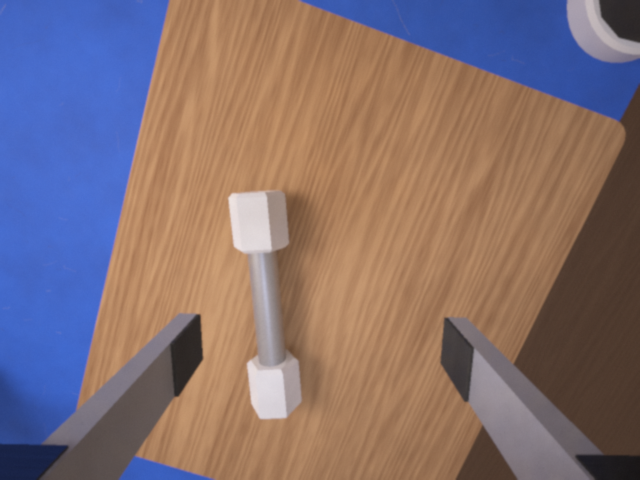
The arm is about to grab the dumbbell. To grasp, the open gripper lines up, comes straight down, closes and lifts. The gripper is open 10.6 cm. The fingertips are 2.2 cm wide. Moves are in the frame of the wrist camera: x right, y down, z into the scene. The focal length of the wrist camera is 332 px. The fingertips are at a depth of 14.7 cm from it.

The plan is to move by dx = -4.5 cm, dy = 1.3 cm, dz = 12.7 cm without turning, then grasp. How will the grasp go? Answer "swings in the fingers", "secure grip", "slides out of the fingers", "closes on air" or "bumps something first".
slides out of the fingers

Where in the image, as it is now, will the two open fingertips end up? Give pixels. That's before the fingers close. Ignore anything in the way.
[203, 307] and [331, 309]

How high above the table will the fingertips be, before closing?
2.9 cm

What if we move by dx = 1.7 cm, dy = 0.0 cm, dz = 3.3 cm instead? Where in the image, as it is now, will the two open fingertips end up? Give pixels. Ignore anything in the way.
[255, 319] and [451, 322]

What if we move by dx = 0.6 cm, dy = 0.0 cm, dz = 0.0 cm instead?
[215, 336] and [454, 340]

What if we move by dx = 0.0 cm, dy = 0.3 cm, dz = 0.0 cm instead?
[202, 342] and [441, 346]

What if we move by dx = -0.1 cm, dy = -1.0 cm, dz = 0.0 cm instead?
[200, 315] and [439, 318]
